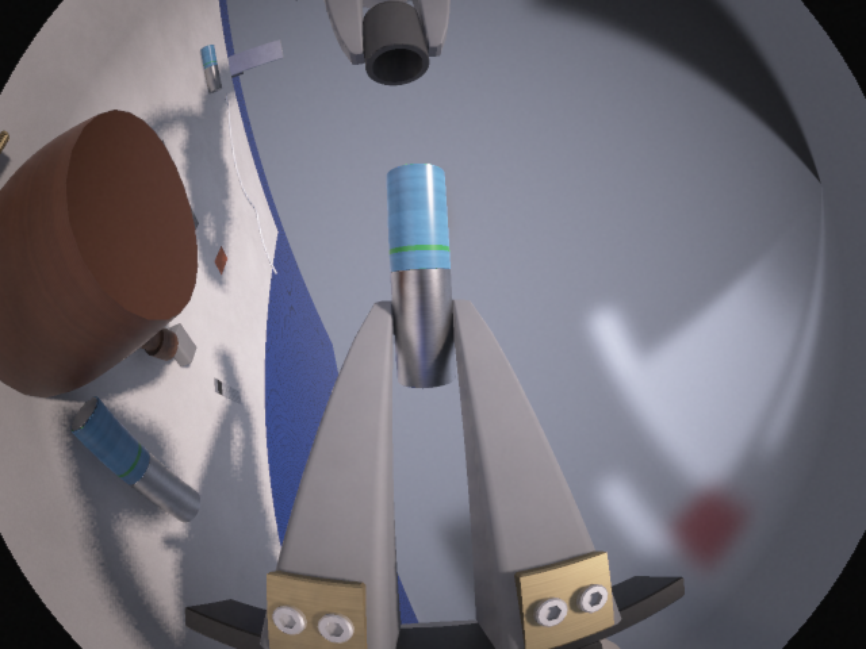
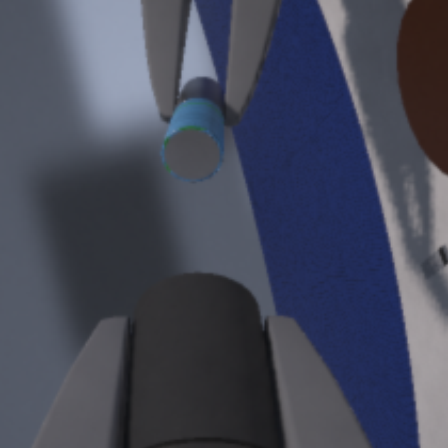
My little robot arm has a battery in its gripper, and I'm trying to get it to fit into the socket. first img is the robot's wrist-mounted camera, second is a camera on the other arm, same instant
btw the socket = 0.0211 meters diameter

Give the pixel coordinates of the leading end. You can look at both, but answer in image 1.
x=415, y=173

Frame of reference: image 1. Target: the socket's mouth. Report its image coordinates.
x=397, y=66

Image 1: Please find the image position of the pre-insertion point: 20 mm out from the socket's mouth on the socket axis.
x=402, y=98

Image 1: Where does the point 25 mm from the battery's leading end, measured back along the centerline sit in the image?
x=419, y=250

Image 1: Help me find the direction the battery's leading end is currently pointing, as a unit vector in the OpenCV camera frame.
[-0.05, -0.99, -0.09]

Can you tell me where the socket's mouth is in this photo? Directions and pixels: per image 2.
x=196, y=318

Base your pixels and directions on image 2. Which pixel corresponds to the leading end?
x=192, y=155

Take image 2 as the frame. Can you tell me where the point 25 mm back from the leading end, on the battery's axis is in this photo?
x=197, y=127

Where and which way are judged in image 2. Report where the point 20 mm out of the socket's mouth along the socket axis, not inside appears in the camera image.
x=194, y=257

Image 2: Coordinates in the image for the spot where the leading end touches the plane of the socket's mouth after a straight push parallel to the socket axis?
x=197, y=293

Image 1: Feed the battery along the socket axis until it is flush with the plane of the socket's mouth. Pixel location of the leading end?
x=397, y=54

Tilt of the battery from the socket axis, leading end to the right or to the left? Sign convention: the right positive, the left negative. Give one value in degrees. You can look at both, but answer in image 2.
-5

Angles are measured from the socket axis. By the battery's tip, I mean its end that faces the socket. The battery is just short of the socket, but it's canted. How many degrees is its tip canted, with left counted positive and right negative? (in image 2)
+5°

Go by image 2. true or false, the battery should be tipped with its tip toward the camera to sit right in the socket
false

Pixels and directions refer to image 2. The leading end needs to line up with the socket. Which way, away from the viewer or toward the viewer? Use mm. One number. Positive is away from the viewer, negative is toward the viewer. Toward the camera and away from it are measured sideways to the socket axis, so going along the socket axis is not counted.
7

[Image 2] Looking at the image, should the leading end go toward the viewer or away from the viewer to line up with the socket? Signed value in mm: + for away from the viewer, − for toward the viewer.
7

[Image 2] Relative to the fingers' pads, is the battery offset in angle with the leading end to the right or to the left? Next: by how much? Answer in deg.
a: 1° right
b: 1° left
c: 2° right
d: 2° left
c
